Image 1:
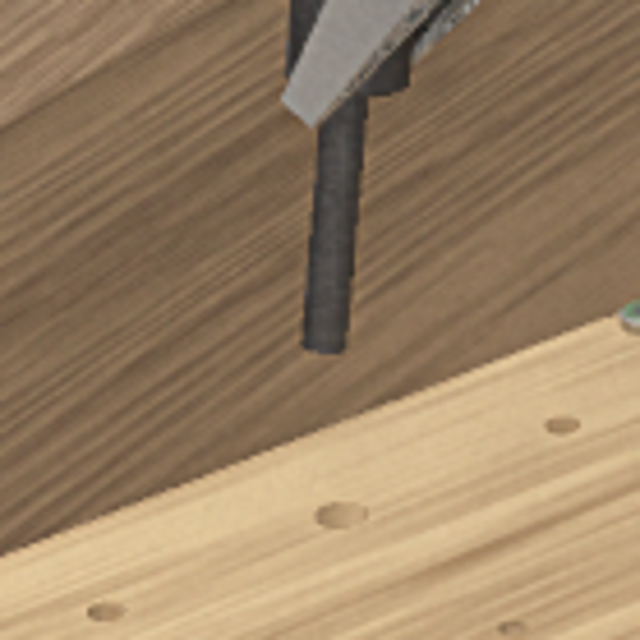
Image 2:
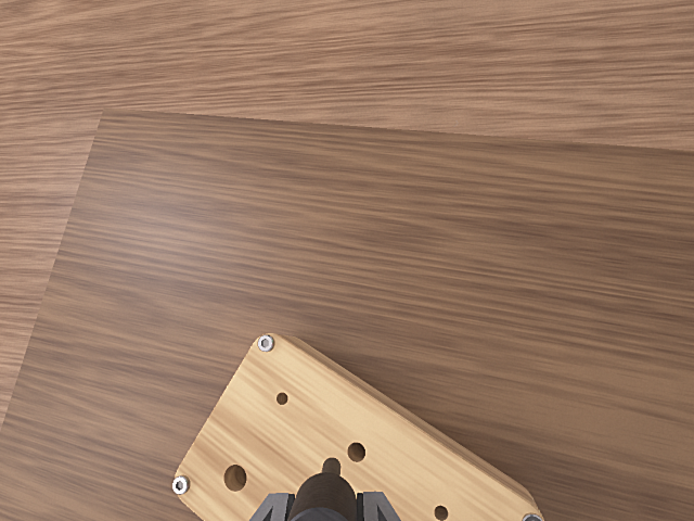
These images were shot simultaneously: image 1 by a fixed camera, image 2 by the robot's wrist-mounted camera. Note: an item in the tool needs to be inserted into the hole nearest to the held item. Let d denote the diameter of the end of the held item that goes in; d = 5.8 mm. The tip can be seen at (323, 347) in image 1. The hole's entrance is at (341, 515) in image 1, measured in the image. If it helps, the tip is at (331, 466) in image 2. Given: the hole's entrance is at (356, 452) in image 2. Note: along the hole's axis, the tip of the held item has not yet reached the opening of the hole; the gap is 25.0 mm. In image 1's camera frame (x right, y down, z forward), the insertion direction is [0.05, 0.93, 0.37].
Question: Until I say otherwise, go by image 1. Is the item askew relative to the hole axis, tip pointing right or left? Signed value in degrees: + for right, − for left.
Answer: -8

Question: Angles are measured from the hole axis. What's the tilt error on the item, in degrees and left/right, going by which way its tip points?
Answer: 8° left

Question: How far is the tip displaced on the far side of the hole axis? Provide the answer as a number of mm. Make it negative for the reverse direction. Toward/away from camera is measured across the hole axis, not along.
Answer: -2

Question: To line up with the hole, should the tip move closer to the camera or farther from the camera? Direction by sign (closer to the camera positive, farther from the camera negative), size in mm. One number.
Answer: -2

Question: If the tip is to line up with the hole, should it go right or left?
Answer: Right

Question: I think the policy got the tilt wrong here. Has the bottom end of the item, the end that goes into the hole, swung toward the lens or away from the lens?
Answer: toward
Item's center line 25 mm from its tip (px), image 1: (340, 150)
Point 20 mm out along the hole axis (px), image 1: (333, 373)
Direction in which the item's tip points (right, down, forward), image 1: [-0.08, 0.98, 0.18]
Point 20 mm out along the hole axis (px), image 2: (343, 463)
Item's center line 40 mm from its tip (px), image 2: (324, 515)
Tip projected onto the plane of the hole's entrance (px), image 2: (349, 451)
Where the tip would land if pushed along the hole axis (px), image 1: (333, 525)
